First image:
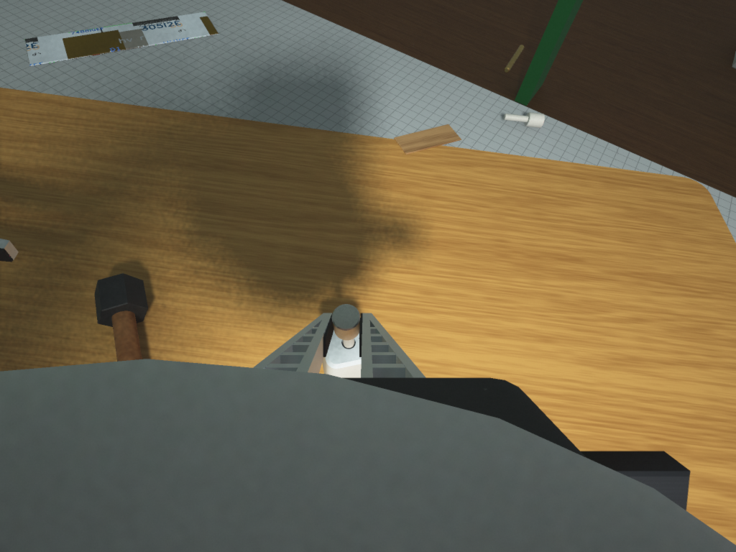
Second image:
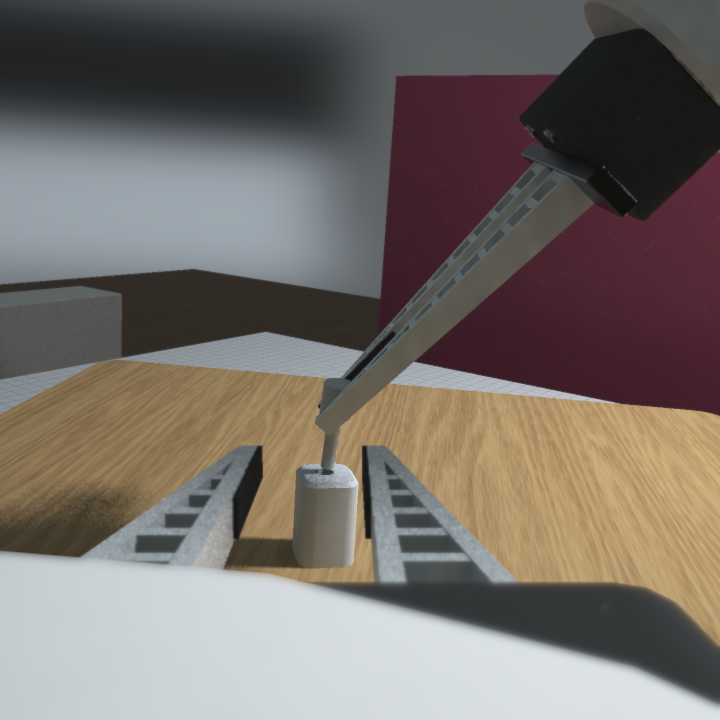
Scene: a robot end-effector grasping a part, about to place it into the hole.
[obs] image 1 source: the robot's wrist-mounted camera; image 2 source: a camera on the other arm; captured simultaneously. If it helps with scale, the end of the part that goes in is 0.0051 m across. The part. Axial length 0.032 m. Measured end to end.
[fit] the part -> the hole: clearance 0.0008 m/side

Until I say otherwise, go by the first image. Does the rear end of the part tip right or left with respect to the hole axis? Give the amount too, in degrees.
4° left
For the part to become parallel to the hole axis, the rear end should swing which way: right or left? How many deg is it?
4° right
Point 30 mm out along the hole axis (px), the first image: (352, 313)
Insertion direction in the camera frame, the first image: [-0.08, 0.54, 0.84]
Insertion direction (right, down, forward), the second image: [-0.06, 0.97, 0.22]
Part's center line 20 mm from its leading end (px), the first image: (347, 327)
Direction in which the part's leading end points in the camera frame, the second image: [-0.14, 0.94, 0.30]
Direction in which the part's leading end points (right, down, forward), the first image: [0.00, 0.47, 0.88]
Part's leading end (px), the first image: (348, 342)
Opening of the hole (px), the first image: (348, 342)
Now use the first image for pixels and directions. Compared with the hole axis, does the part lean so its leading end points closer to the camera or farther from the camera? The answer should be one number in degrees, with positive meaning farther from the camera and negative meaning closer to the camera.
5
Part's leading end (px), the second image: (327, 466)
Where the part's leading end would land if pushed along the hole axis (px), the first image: (348, 344)
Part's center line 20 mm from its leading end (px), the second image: (335, 415)
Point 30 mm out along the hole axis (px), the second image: (329, 391)
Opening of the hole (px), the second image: (324, 471)
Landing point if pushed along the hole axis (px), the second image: (327, 471)
